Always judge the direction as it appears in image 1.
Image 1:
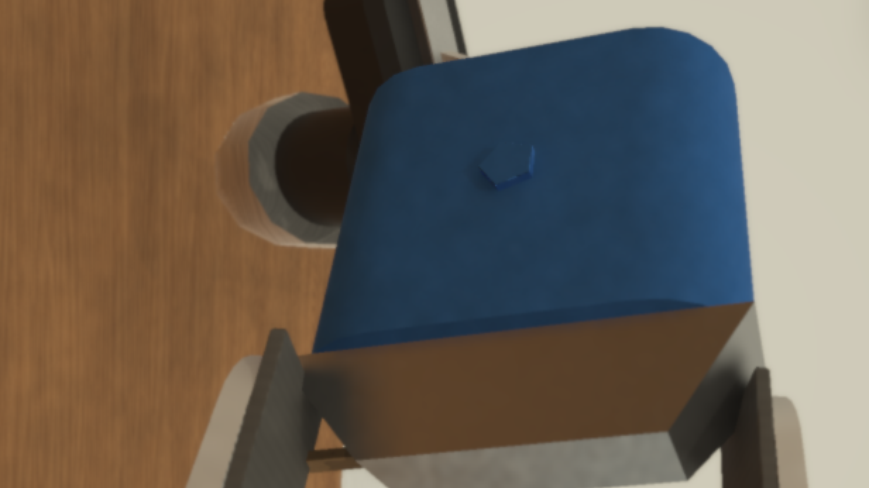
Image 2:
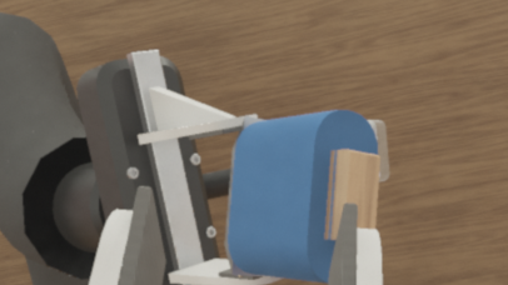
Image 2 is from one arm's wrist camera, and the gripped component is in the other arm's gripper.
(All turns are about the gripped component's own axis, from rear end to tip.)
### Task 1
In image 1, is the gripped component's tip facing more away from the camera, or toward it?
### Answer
Away

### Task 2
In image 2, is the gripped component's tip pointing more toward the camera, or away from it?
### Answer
Toward

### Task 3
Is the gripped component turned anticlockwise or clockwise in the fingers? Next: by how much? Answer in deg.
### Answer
Anticlockwise, 19°
